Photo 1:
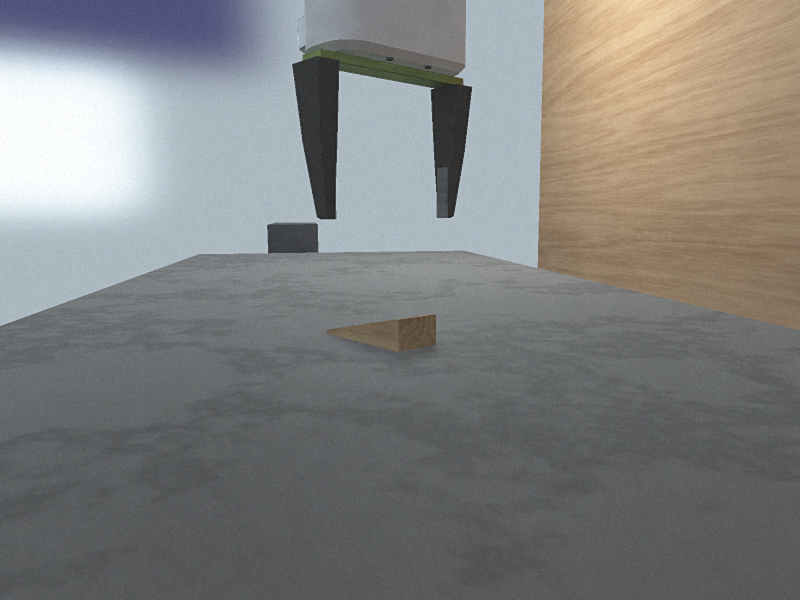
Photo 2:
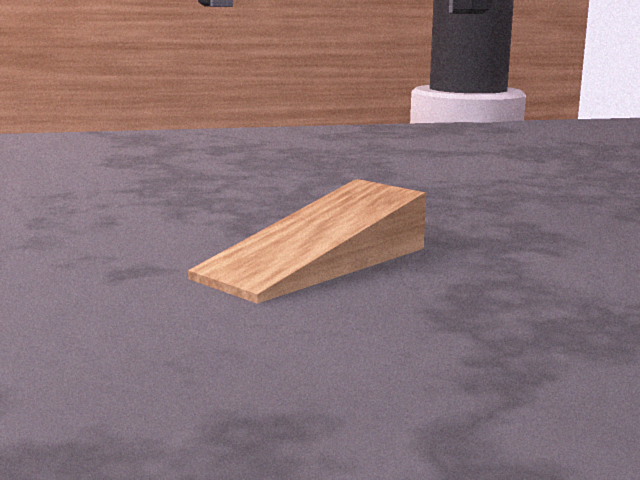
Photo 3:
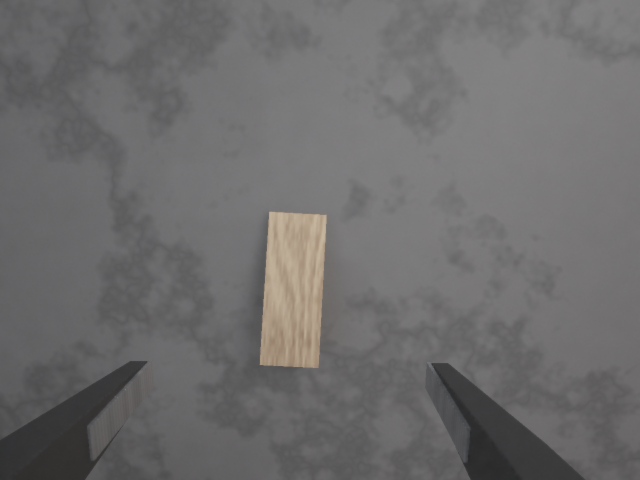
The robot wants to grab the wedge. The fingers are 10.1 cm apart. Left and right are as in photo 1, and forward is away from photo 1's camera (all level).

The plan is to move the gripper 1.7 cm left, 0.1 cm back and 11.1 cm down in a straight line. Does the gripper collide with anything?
Yes
